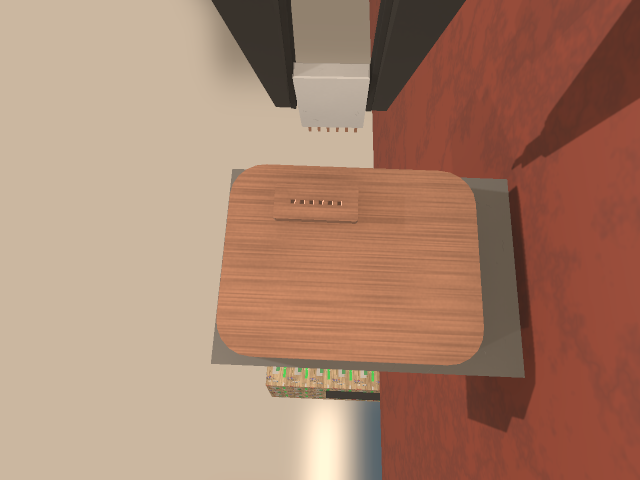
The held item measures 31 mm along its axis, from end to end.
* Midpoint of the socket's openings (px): (316, 202)
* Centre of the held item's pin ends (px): (332, 130)
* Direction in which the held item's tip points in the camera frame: [0.04, 0.16, 0.99]
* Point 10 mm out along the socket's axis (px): (315, 187)
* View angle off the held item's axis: 24°
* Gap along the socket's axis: 2.1 mm
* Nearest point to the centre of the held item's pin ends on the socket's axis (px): (316, 199)
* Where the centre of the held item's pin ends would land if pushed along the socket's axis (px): (332, 134)
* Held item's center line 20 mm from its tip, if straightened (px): (335, 85)
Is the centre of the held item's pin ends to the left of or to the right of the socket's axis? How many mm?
4.2 mm right
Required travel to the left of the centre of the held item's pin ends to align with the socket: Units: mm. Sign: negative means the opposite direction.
+4.2
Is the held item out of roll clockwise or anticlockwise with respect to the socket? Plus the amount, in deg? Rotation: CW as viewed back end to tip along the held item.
0°
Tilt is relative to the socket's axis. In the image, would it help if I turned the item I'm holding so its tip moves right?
No
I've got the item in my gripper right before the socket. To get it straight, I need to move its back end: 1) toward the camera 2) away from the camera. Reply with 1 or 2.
2
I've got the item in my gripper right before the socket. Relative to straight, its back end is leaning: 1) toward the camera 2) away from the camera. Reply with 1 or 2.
1
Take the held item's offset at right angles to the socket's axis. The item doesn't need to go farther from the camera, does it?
No, it doesn't.
